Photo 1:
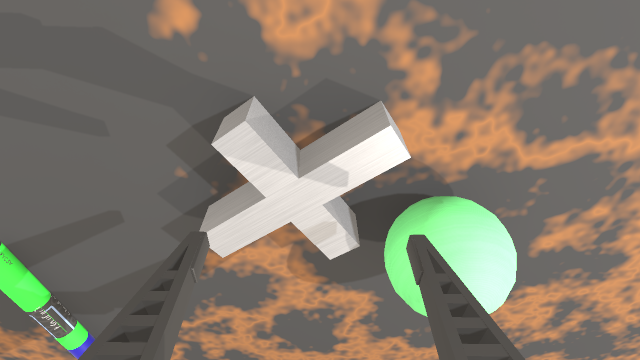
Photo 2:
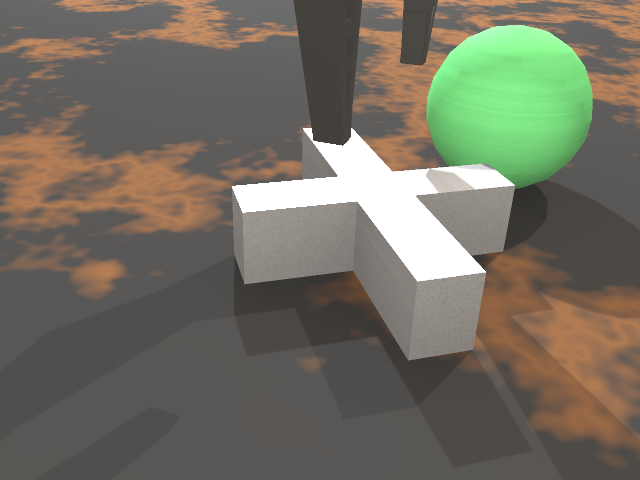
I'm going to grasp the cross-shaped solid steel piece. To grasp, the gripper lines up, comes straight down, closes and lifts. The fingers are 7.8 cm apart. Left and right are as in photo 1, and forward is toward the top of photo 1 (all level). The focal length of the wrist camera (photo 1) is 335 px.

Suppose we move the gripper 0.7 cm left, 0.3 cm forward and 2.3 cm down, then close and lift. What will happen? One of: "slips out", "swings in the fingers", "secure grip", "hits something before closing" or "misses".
misses

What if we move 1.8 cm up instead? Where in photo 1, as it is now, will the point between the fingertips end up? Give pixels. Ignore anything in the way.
(308, 278)
